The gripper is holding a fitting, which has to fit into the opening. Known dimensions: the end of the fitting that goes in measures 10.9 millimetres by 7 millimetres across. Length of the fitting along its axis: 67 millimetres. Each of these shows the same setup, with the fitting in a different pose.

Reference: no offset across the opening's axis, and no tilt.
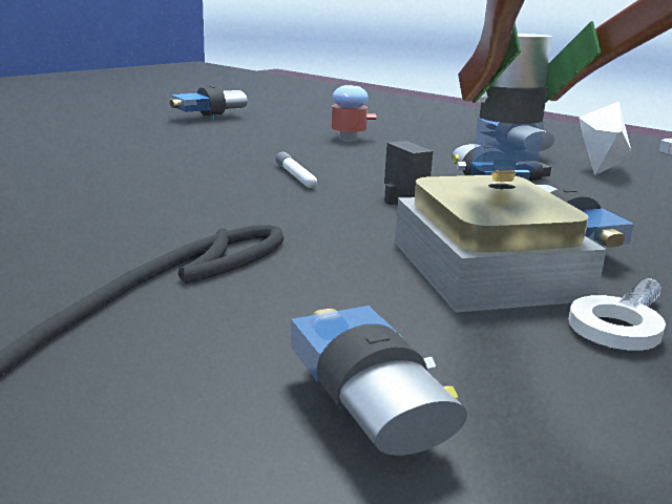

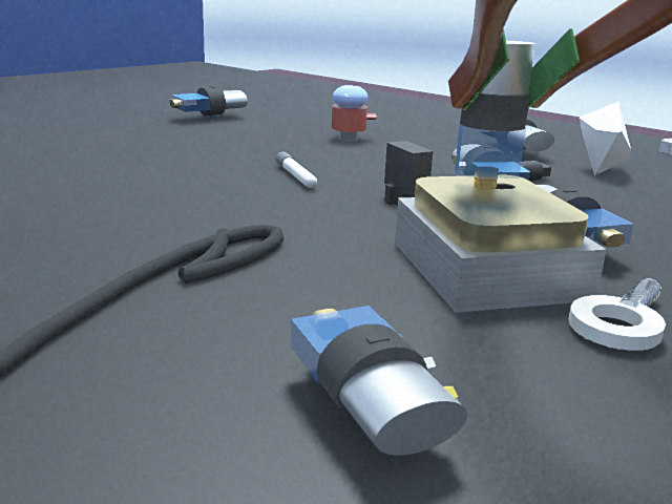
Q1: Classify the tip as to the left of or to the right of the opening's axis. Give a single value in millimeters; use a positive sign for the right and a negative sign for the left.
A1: -7.9

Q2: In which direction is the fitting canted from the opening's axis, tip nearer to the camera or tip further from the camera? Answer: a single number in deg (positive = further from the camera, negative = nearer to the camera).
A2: 0

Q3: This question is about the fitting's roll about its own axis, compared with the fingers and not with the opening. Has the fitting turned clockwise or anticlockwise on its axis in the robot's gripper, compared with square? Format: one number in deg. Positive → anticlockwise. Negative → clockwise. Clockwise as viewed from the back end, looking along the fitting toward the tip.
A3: -14

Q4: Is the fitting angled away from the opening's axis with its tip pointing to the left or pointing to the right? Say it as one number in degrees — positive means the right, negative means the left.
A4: 0

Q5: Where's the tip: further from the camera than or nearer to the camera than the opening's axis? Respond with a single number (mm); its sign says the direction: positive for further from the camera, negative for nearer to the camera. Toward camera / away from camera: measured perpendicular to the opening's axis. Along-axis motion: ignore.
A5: -4.7
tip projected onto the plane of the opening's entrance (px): (484, 187)

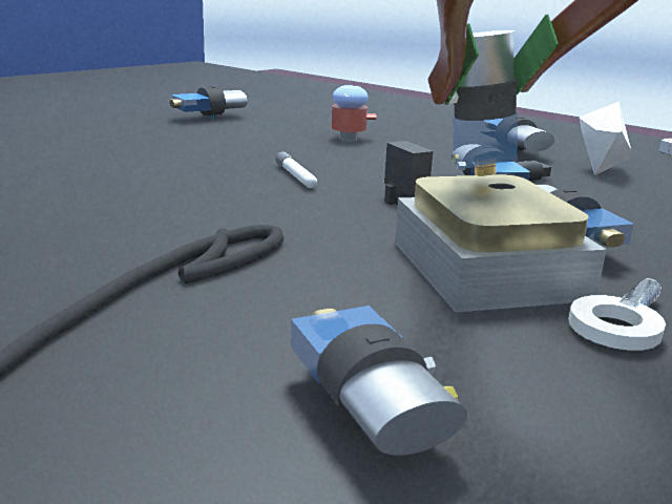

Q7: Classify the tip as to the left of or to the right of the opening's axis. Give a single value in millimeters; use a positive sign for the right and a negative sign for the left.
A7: -8.5

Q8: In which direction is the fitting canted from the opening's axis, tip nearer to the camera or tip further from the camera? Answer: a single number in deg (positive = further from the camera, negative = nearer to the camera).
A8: 3

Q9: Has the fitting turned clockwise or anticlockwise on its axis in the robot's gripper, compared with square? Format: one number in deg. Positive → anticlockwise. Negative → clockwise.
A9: 0

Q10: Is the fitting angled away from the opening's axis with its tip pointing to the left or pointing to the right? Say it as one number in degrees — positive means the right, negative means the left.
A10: 7

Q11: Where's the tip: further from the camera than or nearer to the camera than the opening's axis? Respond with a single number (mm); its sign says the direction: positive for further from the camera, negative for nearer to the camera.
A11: 9.3
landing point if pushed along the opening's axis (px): (484, 179)

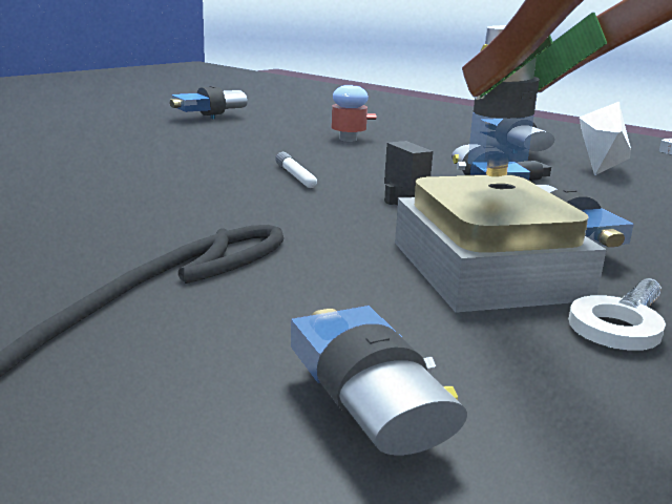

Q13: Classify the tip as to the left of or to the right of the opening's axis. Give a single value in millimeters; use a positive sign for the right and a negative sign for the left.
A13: -3.1

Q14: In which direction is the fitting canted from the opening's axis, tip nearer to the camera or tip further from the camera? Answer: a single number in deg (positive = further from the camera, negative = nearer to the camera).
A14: 2

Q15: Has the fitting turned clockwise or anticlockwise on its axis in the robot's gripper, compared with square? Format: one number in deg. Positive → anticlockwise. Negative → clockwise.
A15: 0

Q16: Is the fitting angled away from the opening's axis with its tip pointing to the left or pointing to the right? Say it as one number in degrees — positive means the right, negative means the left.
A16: 1

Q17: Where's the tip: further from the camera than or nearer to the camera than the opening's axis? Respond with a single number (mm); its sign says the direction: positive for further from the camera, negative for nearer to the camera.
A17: -4.4
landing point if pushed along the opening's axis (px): (494, 188)

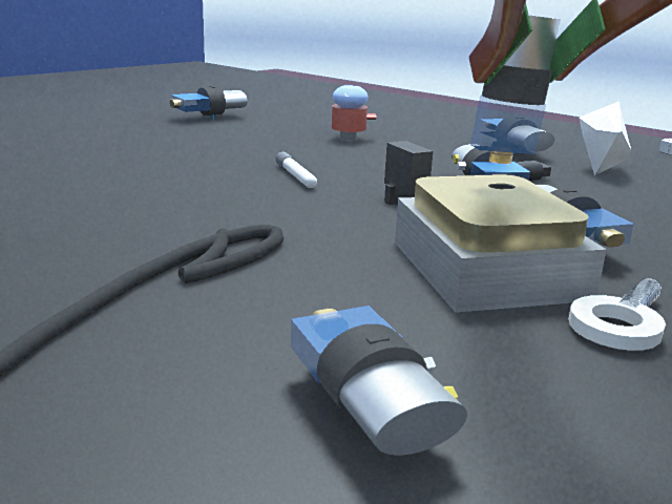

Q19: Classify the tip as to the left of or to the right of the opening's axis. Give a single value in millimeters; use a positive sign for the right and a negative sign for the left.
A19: -2.4

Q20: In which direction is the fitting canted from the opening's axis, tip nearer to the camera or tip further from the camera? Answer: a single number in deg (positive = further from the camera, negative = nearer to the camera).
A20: -2

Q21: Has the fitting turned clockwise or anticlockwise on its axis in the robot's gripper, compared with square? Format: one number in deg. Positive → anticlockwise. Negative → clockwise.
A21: 0

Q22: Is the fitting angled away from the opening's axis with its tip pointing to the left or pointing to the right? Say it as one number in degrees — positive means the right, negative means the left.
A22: -4
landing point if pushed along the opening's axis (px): (496, 185)

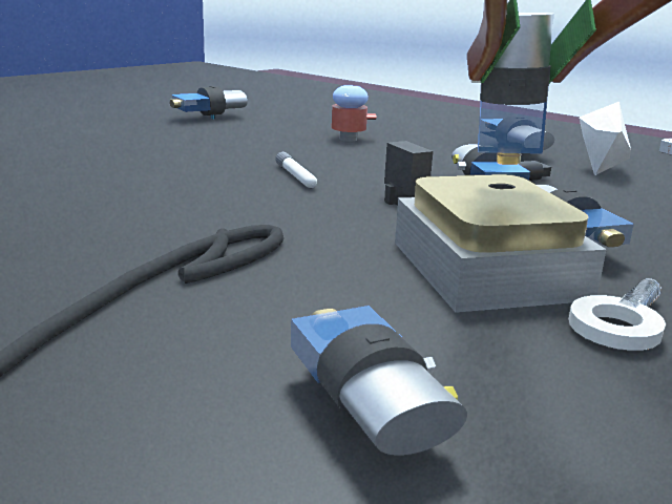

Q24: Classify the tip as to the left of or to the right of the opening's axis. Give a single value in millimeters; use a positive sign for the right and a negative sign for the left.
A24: 1.6

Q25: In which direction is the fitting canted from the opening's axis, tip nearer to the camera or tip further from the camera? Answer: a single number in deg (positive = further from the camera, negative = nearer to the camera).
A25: 2

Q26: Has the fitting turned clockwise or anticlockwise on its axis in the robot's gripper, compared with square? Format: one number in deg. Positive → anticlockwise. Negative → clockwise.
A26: -16

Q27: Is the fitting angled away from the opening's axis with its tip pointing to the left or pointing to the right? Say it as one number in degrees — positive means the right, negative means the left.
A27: 3

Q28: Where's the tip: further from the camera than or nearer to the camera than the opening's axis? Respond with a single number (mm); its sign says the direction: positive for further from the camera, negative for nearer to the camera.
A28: -2.4
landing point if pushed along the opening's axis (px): (504, 187)

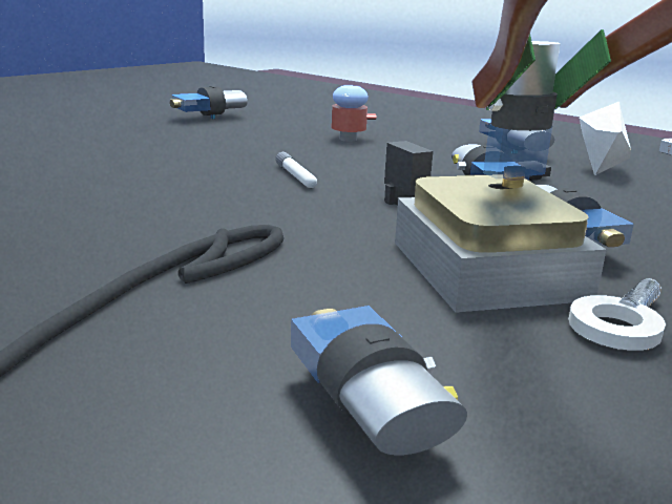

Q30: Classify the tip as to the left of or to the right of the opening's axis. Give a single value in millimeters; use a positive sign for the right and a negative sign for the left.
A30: 4.9

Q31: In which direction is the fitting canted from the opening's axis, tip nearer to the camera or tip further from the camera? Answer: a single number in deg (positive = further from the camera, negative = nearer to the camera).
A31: 0

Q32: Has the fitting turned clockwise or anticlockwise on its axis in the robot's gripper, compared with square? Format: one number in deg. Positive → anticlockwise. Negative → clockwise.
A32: 12

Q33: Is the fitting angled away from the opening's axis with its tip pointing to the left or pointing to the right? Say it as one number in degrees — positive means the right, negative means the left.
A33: 0

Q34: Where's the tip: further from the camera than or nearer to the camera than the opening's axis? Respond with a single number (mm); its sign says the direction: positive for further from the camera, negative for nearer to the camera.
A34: 2.0
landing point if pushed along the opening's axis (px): (512, 186)

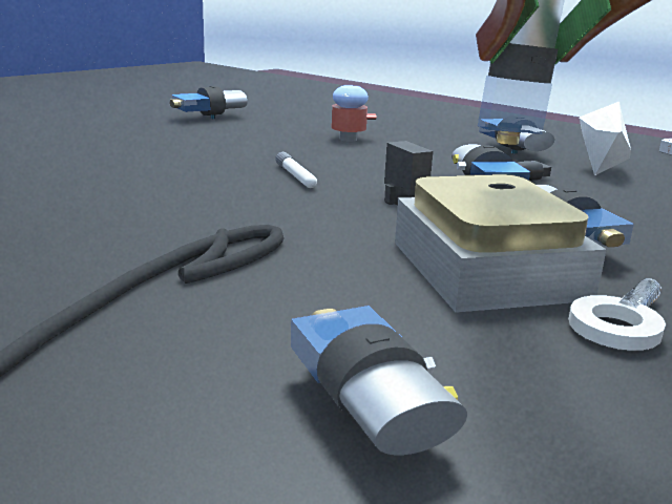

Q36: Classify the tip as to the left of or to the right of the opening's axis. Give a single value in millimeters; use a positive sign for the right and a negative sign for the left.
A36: -0.2

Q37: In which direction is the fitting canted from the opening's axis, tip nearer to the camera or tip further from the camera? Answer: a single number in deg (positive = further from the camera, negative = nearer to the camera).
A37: -5

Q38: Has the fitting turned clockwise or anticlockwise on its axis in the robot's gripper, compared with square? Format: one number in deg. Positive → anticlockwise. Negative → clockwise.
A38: 3

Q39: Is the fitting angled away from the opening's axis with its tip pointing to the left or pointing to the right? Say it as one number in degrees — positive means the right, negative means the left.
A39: -3

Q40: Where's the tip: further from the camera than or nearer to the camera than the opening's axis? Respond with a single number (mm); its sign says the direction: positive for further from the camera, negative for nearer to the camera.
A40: 2.8
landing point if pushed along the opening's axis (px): (501, 184)
